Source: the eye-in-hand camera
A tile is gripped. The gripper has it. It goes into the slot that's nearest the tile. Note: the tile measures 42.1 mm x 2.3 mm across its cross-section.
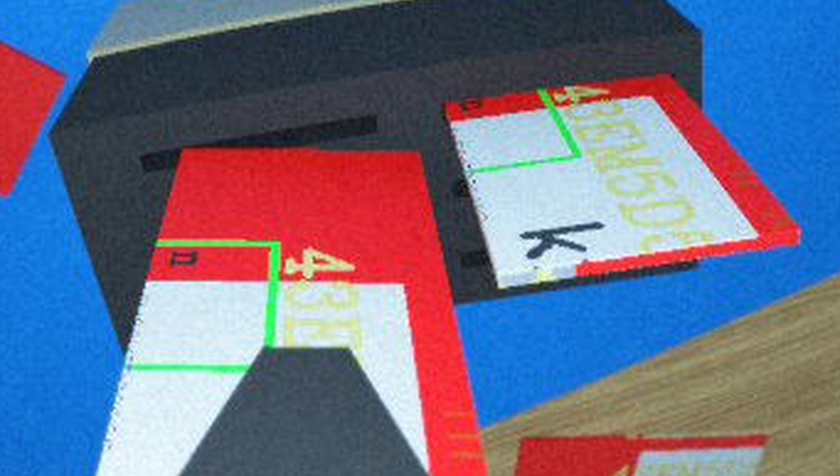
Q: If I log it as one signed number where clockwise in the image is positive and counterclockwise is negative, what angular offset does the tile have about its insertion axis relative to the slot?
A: 11°
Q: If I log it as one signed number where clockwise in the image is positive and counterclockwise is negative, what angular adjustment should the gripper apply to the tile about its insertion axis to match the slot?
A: -11°
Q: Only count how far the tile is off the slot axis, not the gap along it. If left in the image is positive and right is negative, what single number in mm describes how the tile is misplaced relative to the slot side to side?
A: -7.9 mm
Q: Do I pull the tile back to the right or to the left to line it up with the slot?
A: left
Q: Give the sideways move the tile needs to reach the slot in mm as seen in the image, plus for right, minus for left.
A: -7.9 mm
